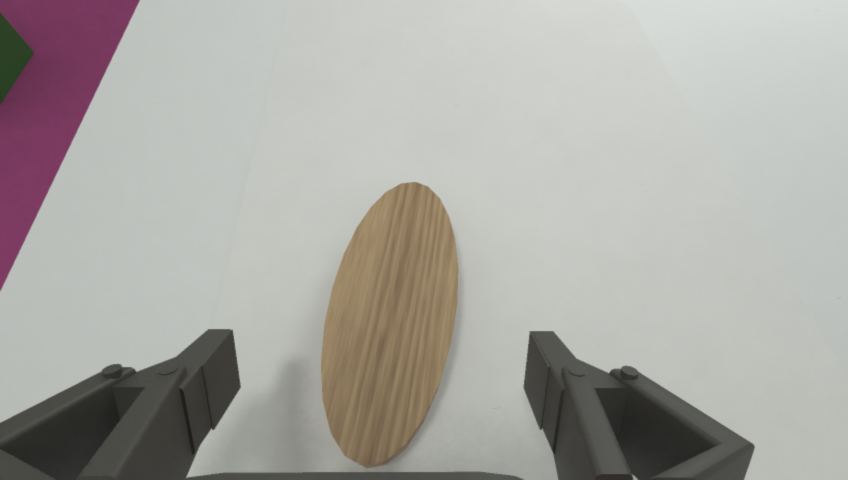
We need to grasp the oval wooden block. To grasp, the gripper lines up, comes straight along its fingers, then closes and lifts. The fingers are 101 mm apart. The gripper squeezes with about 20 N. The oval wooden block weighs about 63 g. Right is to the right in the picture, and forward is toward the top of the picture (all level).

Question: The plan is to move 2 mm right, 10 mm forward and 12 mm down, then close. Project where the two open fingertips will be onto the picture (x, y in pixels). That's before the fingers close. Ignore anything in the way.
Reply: [259, 342] and [520, 343]

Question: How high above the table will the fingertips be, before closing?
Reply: 33 mm

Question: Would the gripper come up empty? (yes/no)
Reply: yes

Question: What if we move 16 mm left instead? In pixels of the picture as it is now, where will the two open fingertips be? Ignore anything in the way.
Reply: [191, 358] and [482, 359]

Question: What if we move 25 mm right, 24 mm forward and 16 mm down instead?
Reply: [325, 312] and [567, 314]

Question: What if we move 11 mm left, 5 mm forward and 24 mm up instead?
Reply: [177, 318] and [509, 320]

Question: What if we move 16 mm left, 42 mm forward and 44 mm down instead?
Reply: [257, 298] and [462, 300]

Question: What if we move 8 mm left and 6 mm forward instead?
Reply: [217, 342] and [501, 344]

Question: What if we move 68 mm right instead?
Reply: [432, 360] and [714, 361]

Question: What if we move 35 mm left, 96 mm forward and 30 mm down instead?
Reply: [235, 193] and [424, 196]
